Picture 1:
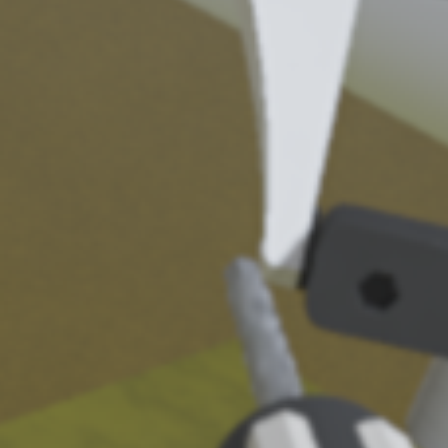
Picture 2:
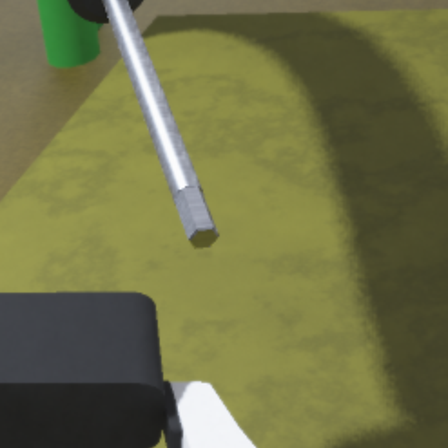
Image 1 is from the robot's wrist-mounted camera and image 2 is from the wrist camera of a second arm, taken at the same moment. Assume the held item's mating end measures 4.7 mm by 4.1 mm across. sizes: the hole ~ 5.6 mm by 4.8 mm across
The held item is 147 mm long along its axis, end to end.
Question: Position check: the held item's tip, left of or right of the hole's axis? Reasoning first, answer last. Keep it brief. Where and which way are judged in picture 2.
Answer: Tip at (204, 238), hole at (87, 331)
Gap along the axis ≈ 17.2 mm
Pushed straight in, it lands at (217, 322)
Its miss has a component of 130.5 px right
Scale that way ≈ 7.39 px/mm
Offset = 130.5 / 7.39 = 17.7 mm
Answer: right
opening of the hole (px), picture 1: (377, 293)
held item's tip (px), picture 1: (241, 274)
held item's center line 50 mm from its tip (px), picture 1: (276, 389)
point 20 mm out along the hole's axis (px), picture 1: (377, 326)
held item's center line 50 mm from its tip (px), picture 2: (138, 64)
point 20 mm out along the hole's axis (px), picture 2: (84, 237)
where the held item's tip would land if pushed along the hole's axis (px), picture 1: (249, 248)
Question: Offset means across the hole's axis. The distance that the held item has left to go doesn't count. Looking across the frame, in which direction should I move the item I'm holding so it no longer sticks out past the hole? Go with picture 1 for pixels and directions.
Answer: To the right.
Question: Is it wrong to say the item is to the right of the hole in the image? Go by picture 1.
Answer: Yes
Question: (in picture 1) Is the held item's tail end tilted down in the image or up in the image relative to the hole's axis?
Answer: down
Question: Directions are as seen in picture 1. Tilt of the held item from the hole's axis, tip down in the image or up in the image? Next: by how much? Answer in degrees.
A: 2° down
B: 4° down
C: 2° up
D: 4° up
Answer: C
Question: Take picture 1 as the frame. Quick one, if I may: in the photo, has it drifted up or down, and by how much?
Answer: Up, 5.6 mm
